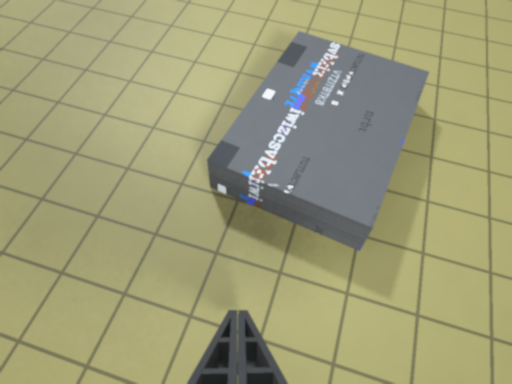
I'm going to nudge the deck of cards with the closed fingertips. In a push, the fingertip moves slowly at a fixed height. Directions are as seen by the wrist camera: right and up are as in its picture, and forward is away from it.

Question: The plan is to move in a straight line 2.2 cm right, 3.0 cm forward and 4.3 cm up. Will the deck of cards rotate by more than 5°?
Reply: No.

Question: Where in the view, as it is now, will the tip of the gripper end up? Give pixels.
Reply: [295, 188]

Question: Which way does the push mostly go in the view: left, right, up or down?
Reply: up

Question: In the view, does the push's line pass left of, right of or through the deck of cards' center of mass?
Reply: Through it

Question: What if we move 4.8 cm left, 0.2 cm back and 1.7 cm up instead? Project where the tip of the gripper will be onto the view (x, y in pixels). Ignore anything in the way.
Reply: [88, 268]

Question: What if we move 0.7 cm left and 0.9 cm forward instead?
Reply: [219, 310]

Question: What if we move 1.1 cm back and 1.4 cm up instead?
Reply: [236, 282]
